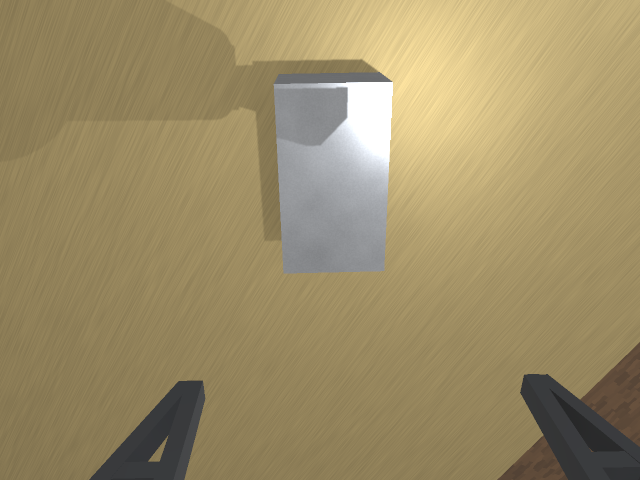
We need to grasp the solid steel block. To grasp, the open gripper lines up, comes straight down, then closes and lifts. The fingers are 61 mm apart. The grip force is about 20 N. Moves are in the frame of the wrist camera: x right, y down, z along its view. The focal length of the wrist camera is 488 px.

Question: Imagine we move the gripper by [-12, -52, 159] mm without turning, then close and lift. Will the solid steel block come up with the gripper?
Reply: No

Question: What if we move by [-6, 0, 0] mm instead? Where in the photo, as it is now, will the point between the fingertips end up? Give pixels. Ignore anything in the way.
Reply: [333, 386]

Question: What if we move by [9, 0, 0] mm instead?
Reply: [413, 386]

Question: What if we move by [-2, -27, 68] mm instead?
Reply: [338, 242]

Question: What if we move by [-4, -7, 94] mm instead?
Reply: [330, 294]

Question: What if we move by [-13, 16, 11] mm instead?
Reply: [296, 444]
